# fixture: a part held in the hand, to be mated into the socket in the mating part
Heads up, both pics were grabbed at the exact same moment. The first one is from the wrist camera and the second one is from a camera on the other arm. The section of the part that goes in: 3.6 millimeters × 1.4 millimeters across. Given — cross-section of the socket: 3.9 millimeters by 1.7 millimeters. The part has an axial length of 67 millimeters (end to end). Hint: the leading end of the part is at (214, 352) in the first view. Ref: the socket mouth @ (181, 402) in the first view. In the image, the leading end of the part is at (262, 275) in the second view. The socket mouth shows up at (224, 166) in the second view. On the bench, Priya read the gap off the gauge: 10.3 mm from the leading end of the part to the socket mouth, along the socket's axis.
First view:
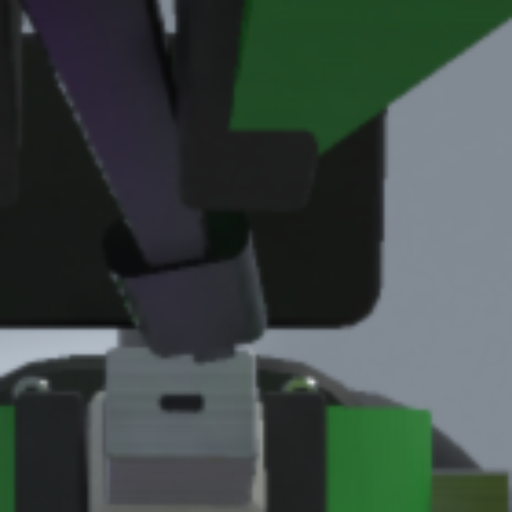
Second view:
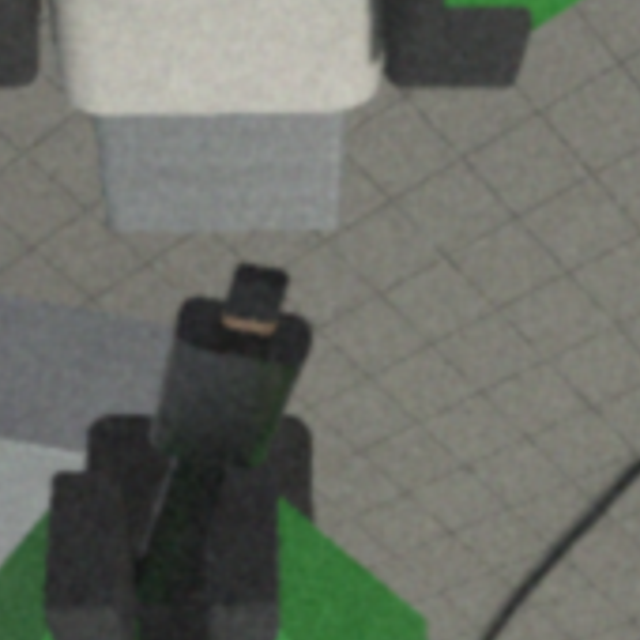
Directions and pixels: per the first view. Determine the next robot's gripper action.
Swing the part's rear end 7° right and 17° farther from the camera, pivoting on its tip. Turn it 7° clockwise, as seen from its rear end. Move the part 2.2 mm left and 0.9 mm farther from the camera. Then guide it straight in.

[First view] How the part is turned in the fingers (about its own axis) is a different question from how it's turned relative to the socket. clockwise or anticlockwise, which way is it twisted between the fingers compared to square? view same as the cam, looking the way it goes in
anticlockwise

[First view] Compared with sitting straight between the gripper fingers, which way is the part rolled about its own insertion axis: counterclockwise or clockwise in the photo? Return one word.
counterclockwise

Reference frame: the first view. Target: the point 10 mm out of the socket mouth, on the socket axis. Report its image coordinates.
(187, 341)

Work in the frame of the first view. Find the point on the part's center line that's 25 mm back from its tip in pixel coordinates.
(179, 251)

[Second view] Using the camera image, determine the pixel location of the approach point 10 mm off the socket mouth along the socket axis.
(229, 287)

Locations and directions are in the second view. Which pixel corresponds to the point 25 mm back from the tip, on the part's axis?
(212, 427)

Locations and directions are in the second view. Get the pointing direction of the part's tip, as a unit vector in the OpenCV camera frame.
[0.15, -0.30, -0.94]

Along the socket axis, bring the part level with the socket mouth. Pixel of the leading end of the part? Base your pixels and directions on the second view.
(261, 151)

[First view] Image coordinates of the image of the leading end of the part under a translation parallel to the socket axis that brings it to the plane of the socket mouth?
(206, 415)

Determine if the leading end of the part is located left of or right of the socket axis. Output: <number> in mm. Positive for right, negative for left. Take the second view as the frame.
2.1
